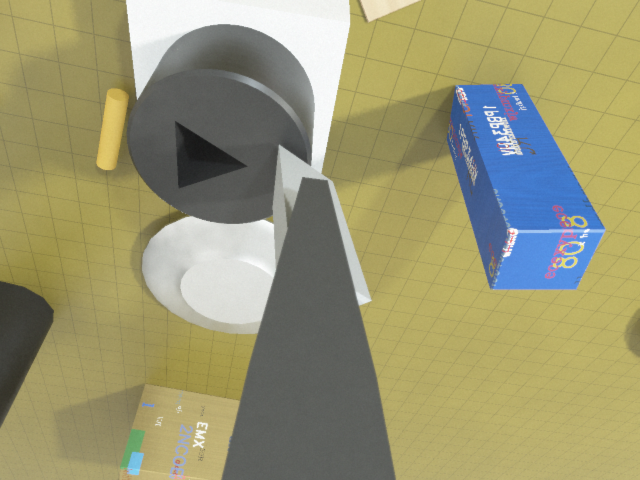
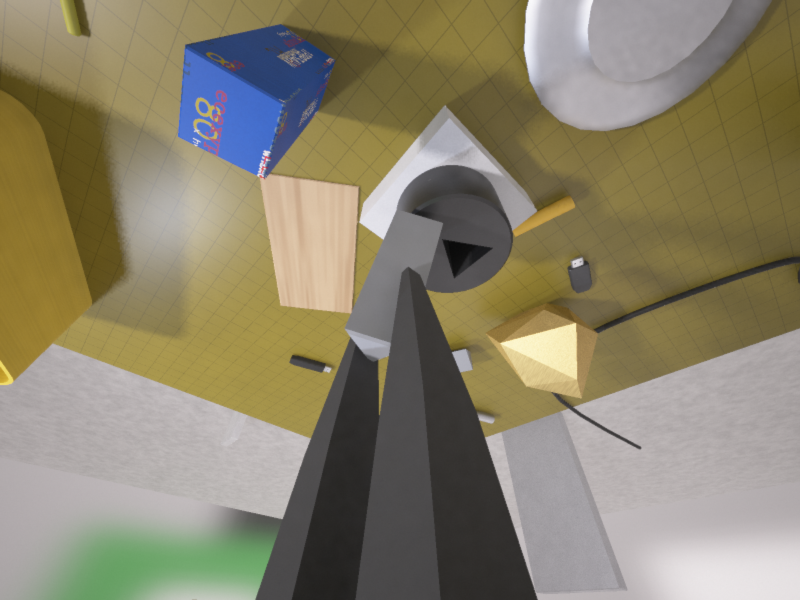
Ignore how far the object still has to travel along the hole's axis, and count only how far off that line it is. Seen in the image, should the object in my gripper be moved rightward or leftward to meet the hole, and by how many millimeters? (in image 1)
Leftward, 30 mm
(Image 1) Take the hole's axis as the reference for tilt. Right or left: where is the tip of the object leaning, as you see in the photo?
left
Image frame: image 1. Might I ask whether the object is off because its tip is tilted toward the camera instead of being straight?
No
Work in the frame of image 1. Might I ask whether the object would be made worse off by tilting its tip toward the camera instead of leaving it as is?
No
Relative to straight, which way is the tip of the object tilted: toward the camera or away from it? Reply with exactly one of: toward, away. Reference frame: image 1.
away
